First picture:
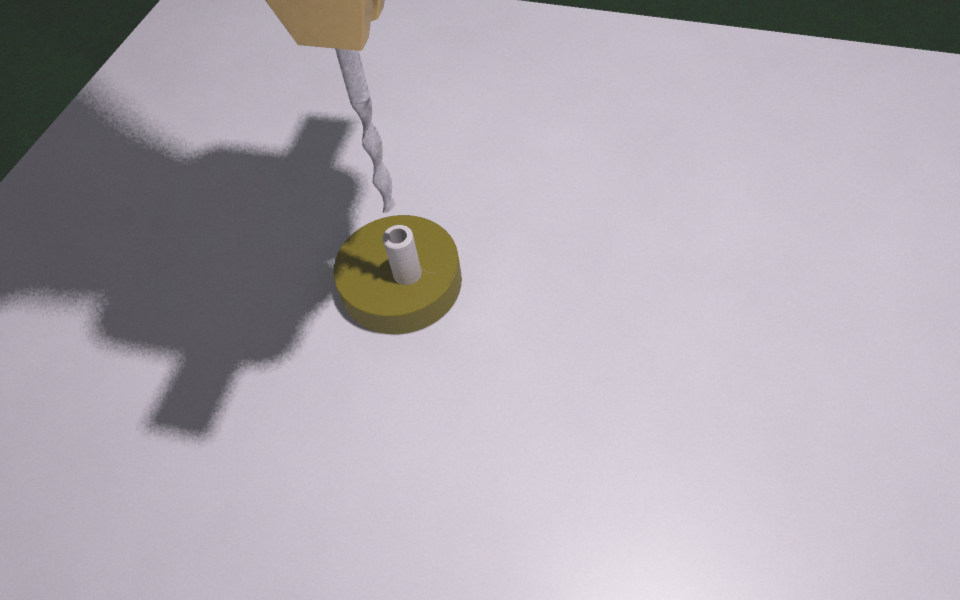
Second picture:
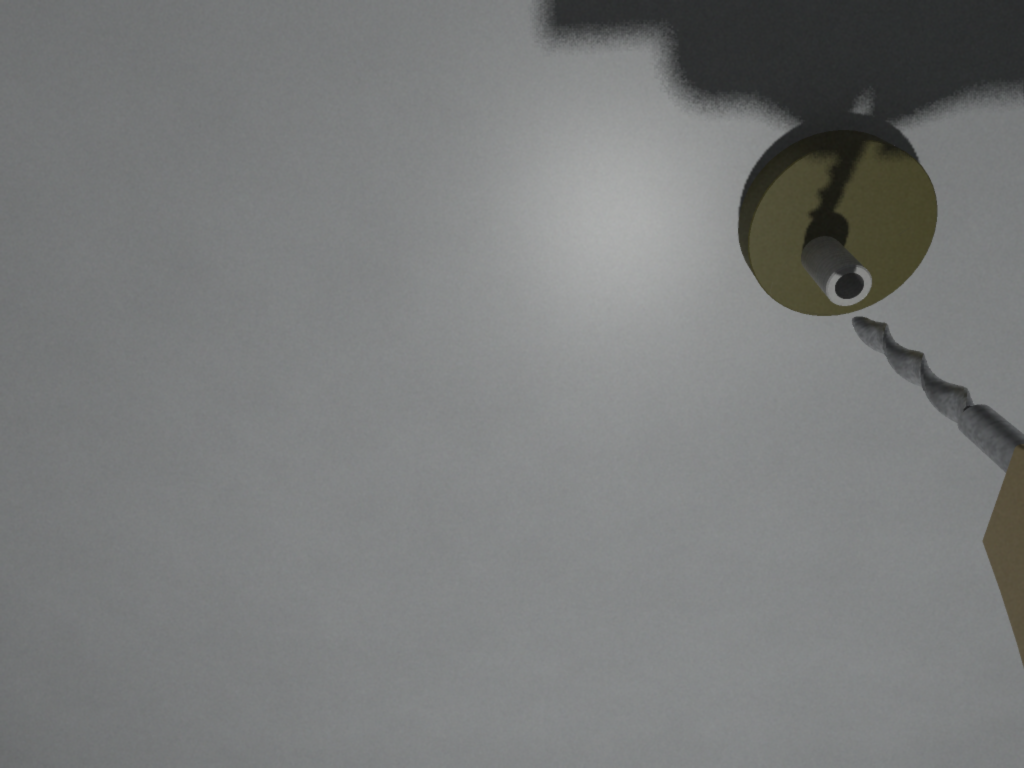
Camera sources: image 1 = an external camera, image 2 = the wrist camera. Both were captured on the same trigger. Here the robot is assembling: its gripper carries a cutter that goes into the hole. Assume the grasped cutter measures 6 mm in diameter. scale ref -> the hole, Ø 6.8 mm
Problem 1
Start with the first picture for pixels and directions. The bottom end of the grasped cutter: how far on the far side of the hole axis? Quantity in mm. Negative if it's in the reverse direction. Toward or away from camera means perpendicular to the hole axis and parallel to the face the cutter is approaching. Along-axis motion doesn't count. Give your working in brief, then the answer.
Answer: The first picture: leading end at (389,207), hole at (397,236)
The second picture: leading end at (863,323), hole at (849,286)
Let g be the gap along the axis, d the offset away from the first picture's camera, and s the offset to the right in the first picture
s ≈ -0.1 mm
In the first picture it looks 9.7 mm out along the axis: 0.65 g + 0.76 d = 9.7
In the second picture it looks -2.9 mm across the axis (right is positive): 0.96 d - 0.27 s = -2.9
Solving: g = 18.5 mm, d = -3.0 mm
So: -3.0

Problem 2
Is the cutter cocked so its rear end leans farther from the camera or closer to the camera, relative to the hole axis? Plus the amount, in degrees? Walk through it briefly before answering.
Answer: Leading end at (389,207)
50 mm back along its center line: (354,76)
If it were straight, that would be at (356,85)
The difference has a component of 10.0 px farther from the camera
At about 2.35 px/mm, that's 10.0 / 2.35 = 4.3 mm
Its rear end leans asin(4.3 / 50) = 5° that way, so its leading end points closer to the camera
So: 5° farther
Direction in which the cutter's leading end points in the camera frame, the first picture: [0.10, 0.62, 0.78]
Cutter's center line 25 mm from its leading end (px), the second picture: (920,372)
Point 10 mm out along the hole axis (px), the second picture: (863,302)
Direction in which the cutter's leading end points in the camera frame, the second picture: [-0.01, -0.45, 0.89]
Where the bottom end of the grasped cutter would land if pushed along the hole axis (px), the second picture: (836,291)
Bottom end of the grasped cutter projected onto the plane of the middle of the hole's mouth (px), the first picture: (398,242)

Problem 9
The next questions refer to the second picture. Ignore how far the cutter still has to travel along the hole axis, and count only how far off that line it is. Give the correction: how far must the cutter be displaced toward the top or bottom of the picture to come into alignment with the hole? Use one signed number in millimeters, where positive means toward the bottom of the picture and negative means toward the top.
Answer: -1.5 mm
